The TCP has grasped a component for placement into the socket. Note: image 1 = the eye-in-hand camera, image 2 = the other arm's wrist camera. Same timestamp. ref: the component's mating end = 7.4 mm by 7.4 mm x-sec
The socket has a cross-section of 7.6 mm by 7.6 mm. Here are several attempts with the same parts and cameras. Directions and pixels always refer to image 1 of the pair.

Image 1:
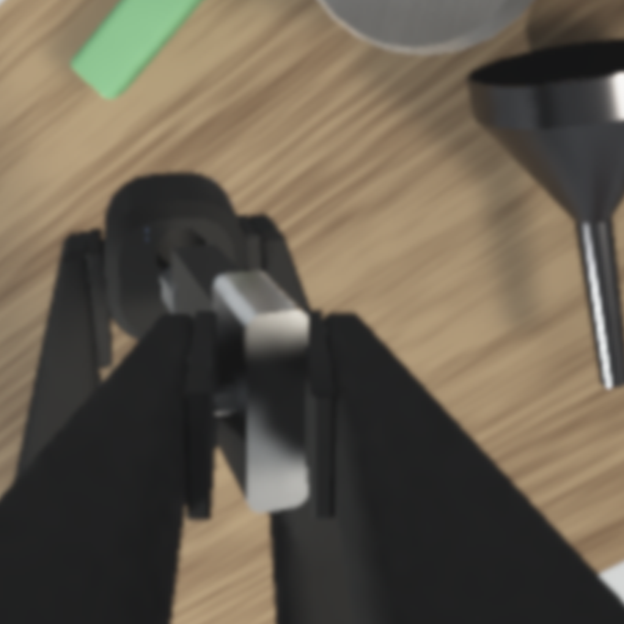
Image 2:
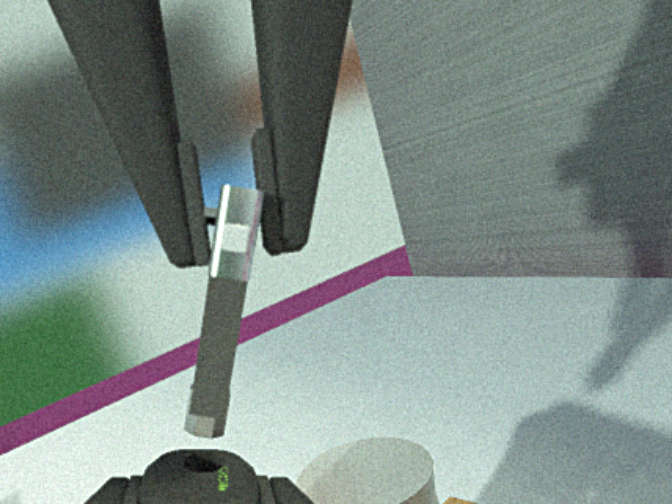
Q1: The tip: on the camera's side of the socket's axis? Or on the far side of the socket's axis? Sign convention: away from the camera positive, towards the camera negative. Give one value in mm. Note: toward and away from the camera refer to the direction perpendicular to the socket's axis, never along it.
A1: 1.4
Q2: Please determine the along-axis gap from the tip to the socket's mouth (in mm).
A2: 7.4 mm

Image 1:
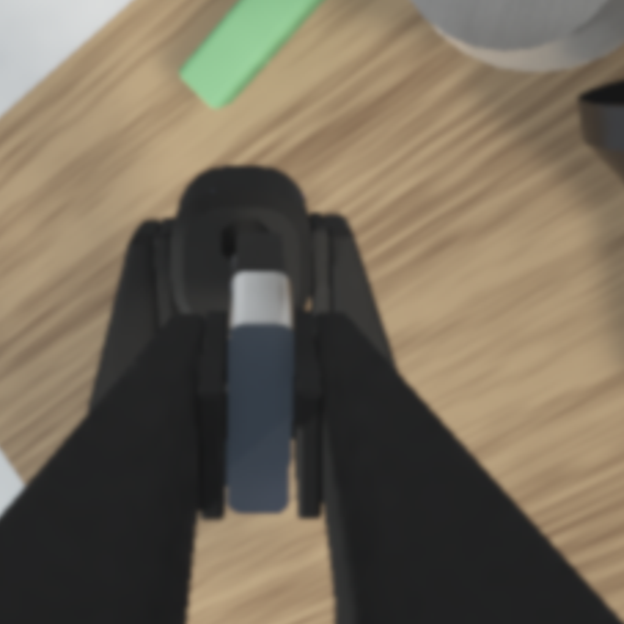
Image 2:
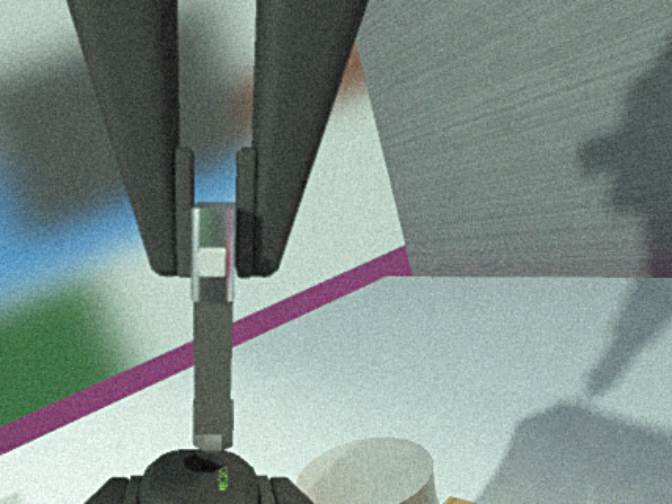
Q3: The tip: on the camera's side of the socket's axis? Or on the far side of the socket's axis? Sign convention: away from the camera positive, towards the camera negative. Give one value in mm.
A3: 1.7
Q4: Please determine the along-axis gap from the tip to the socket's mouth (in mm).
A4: 5.1 mm

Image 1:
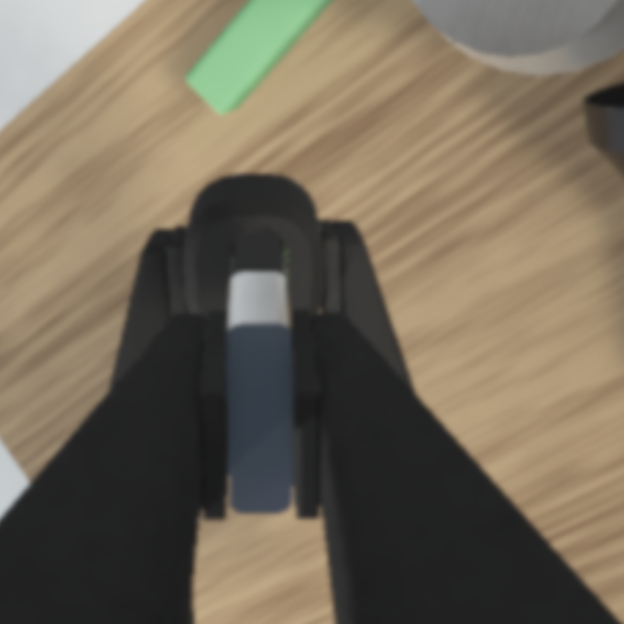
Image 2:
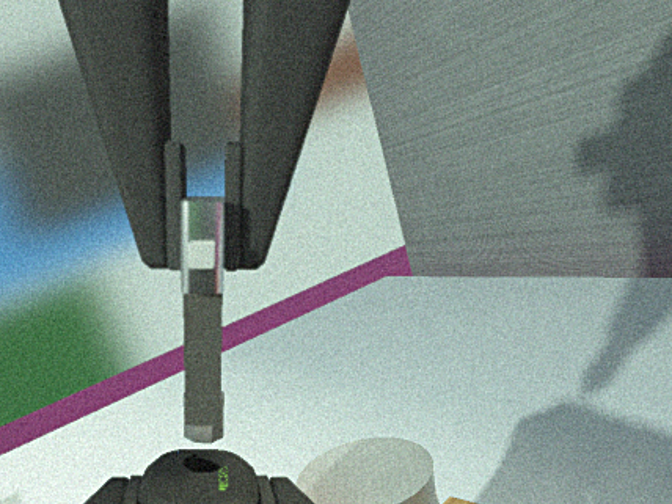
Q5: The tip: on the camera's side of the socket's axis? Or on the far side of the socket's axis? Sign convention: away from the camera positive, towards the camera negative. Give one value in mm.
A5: 0.0
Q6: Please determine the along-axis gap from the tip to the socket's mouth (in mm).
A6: 5.9 mm

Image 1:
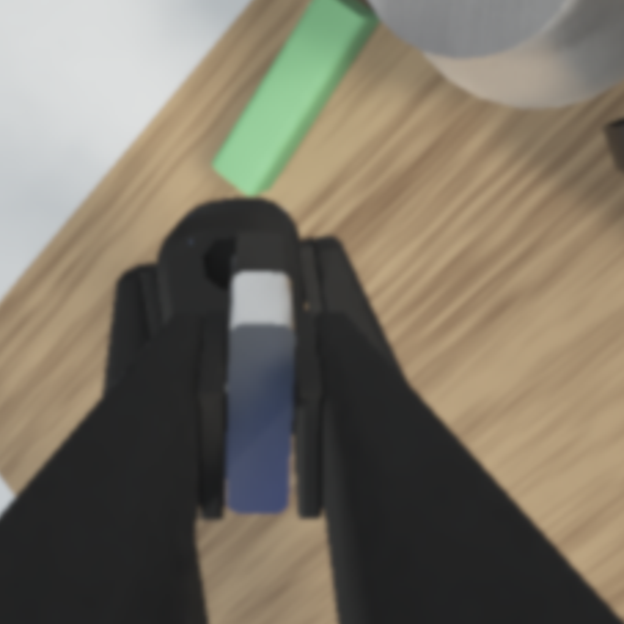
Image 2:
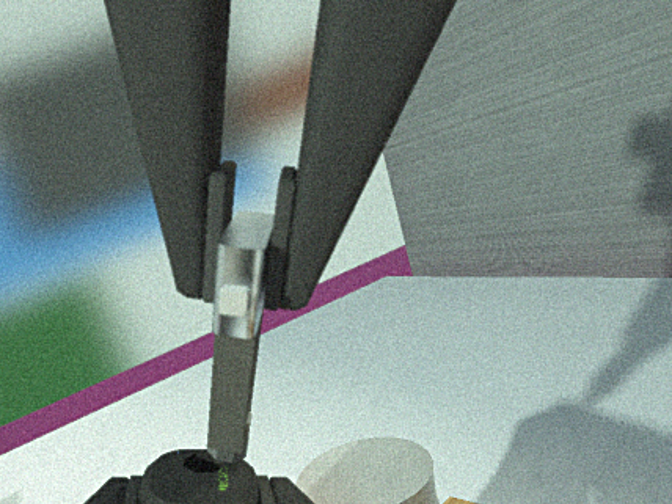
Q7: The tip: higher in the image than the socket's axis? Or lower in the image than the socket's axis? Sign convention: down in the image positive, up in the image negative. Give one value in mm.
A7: -0.4
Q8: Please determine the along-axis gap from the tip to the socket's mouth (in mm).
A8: 2.7 mm

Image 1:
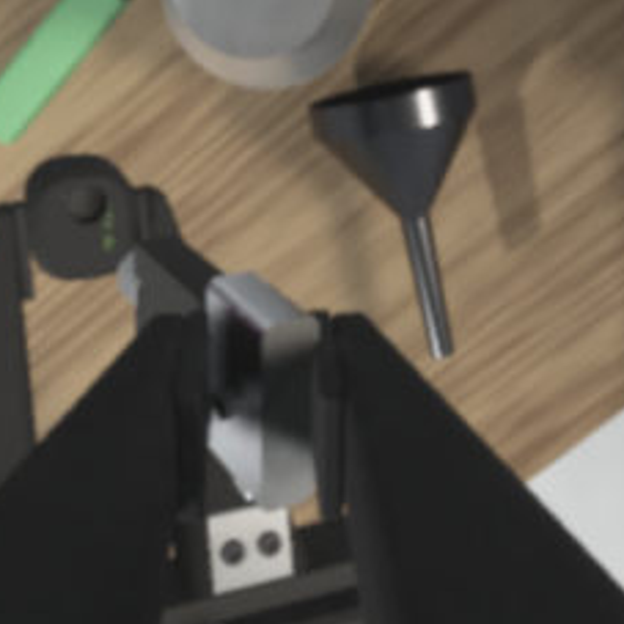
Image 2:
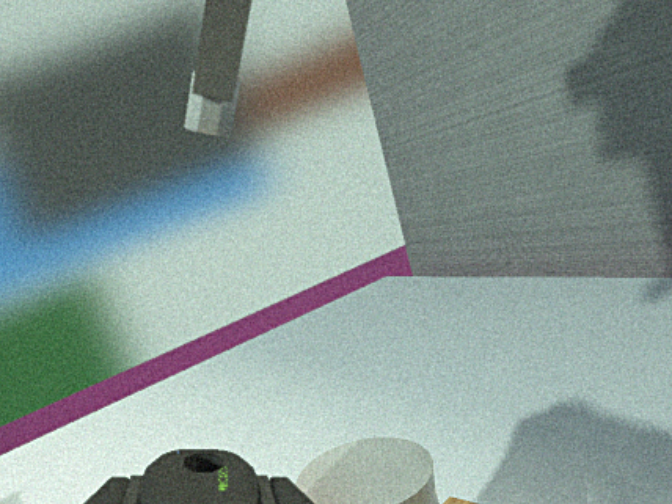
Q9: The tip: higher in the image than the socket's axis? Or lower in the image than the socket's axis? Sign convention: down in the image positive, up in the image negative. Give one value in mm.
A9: -3.4
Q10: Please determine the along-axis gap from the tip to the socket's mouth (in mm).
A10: 57.9 mm

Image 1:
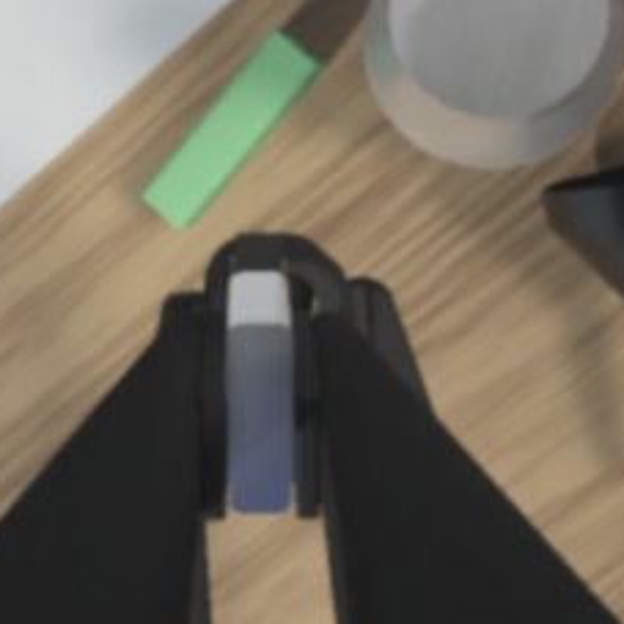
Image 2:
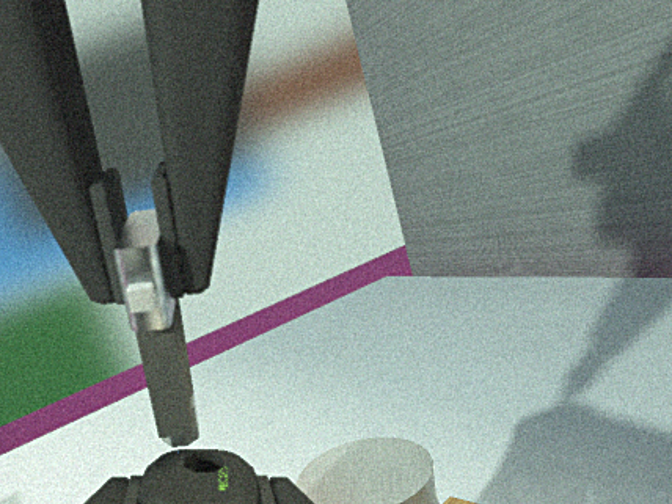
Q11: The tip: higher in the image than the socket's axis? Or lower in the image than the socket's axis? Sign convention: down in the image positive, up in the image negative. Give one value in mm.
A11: -5.6
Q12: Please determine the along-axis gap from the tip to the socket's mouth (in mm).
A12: 2.7 mm
